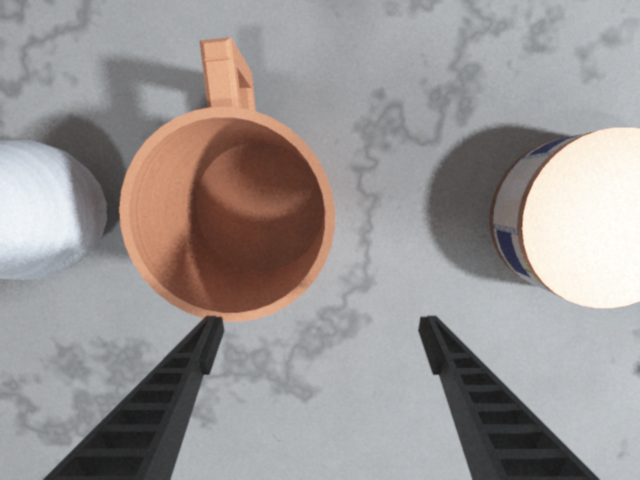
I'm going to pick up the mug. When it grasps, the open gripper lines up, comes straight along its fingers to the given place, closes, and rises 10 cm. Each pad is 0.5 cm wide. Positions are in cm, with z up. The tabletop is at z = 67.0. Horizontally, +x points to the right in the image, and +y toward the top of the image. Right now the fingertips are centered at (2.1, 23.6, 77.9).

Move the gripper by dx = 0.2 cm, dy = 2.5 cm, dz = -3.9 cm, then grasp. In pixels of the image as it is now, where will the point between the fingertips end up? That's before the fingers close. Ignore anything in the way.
(325, 221)

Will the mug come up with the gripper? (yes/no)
yes
